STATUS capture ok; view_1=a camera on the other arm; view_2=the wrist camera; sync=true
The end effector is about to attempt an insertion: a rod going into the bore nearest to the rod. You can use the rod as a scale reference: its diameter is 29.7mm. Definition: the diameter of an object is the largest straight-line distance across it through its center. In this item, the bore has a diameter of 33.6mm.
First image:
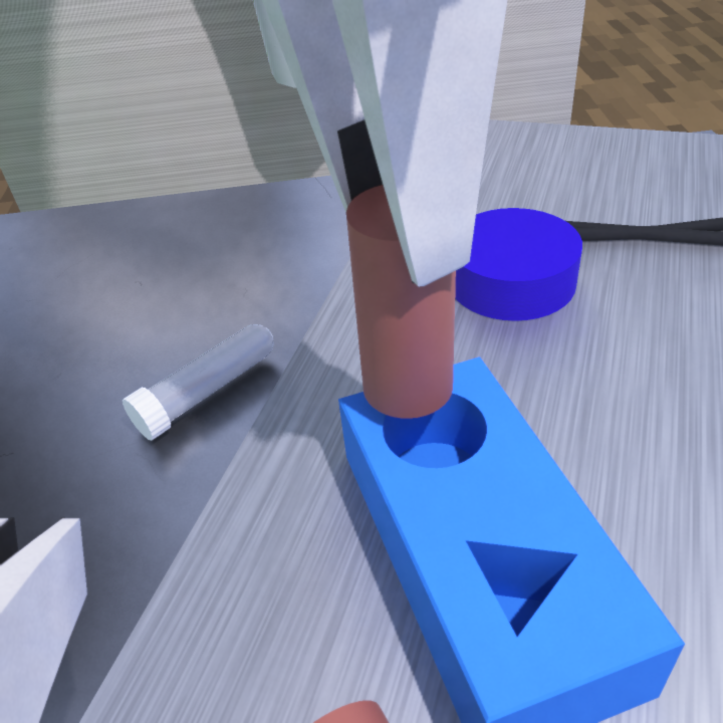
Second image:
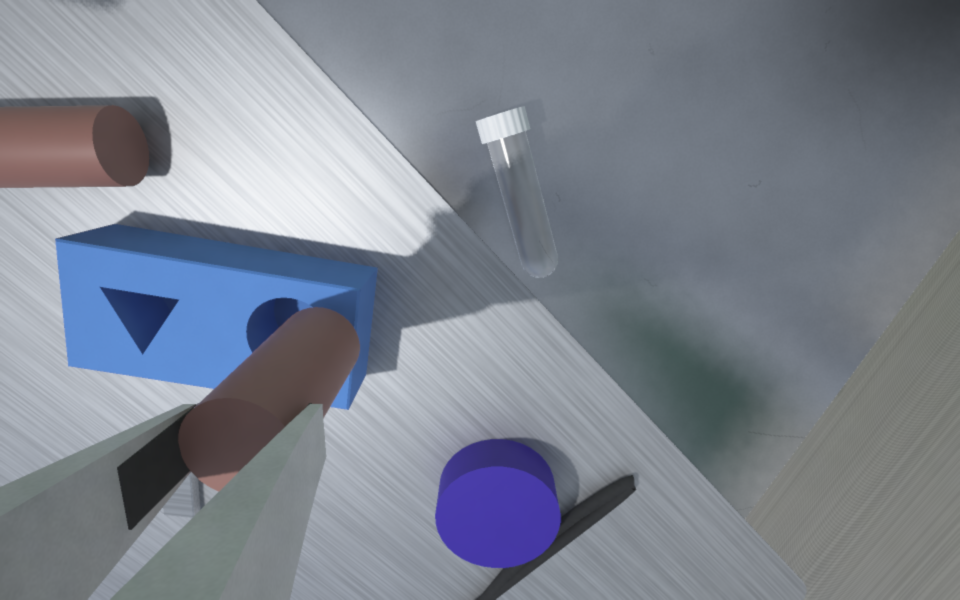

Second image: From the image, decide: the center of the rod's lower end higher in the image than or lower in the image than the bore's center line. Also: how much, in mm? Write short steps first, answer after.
Tip at (320,344), bore at (289,338)
Gap along the axis ≈ 7.4 mm
Pushed straight in, it lands at (326,336)
Its miss has a component of 1.8 px up in the image
Scale that way ≈ 2.38 px/mm
Offset = 1.8 / 2.38 = 0.8 mm
Final answer: Higher, 0.8 mm
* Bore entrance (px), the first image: (434,427)
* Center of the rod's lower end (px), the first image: (407,385)
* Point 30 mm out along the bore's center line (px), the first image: (433,358)
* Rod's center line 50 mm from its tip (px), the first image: (403,259)
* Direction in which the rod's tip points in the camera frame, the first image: [0.07, 0.73, 0.68]
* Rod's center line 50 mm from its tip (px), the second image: (263,416)
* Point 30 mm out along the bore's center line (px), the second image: (255,373)
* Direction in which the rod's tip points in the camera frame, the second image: [0.02, -0.32, 0.95]
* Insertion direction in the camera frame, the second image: [0.02, -0.32, 0.95]
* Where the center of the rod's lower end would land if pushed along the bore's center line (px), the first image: (408,400)
